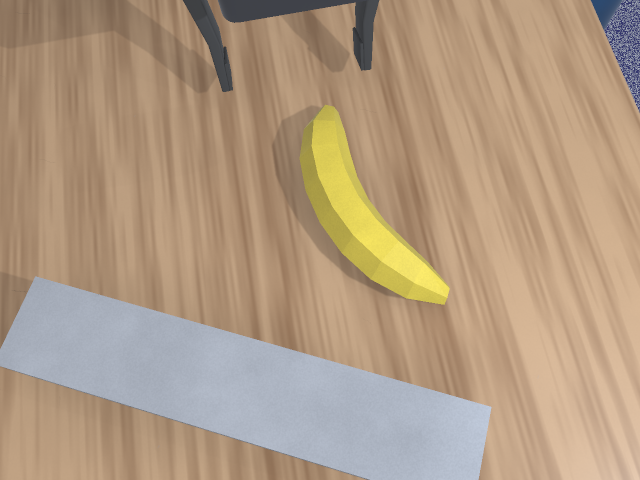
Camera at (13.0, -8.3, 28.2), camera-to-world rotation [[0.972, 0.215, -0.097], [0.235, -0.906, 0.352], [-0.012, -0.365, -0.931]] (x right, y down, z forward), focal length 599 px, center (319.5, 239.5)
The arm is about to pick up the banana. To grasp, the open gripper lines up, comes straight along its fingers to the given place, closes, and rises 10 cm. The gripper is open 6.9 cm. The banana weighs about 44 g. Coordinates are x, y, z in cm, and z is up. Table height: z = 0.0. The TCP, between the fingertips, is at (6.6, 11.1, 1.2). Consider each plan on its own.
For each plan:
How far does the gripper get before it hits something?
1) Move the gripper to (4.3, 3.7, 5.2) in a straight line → All the way
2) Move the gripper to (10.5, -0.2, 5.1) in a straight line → All the way
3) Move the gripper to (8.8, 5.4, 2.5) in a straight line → All the way
